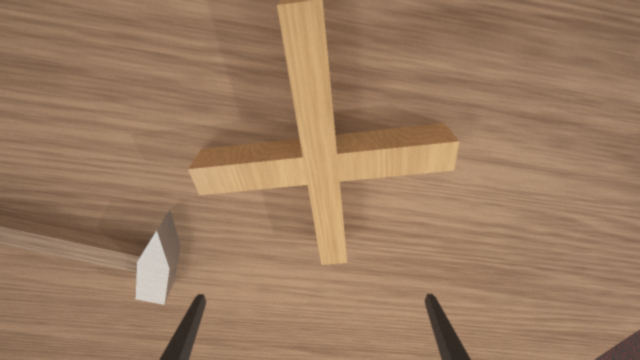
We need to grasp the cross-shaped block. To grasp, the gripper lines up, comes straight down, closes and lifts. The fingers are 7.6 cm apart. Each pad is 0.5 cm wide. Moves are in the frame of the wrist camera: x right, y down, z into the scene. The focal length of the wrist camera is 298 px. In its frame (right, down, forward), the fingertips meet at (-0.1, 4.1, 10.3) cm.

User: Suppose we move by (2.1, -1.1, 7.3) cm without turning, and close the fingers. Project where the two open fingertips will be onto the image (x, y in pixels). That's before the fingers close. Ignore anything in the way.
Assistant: (289, 229) and (417, 229)

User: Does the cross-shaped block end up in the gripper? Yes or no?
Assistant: No
